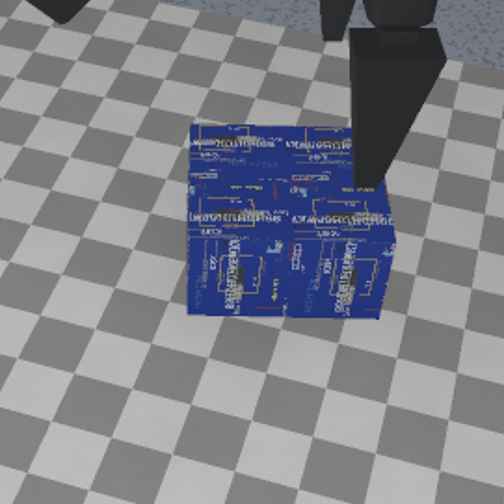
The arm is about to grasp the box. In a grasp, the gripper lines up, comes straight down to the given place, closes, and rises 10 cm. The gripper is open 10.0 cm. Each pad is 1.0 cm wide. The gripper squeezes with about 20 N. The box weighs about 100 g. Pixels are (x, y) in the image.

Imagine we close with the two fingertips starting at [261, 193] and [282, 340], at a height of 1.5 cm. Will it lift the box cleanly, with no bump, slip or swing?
No.
